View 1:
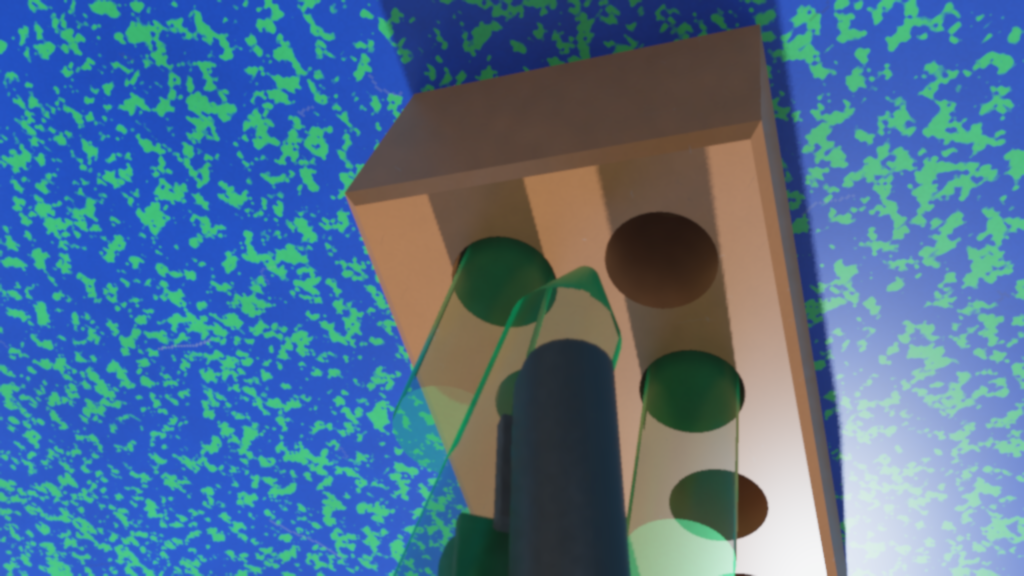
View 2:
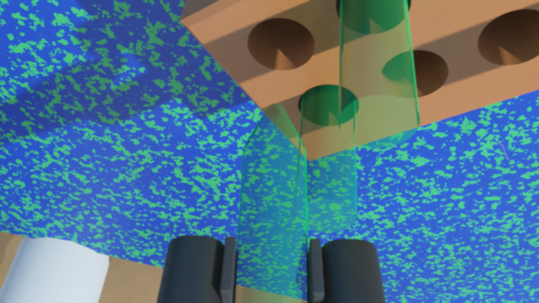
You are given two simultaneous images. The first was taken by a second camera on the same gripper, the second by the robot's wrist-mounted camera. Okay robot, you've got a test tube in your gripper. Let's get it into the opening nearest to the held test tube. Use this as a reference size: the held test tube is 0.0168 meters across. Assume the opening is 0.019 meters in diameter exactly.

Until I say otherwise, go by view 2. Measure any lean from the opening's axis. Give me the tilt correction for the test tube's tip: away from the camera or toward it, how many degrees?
Away from the camera, 3°
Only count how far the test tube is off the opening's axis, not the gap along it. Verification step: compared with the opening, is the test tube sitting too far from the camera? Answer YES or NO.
YES
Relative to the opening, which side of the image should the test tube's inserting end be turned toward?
Right
